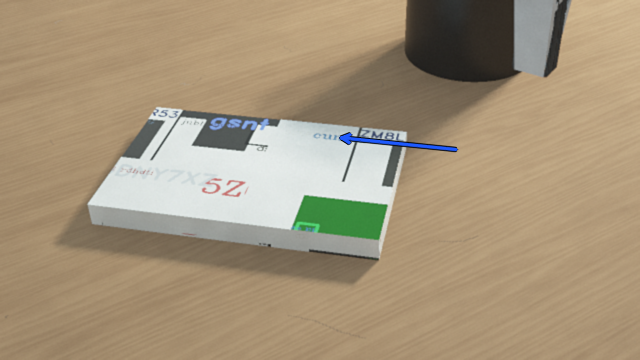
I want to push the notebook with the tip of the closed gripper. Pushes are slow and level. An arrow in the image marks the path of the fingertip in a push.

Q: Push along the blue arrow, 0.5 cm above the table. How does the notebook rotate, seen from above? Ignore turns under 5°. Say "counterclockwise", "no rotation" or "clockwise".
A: counterclockwise
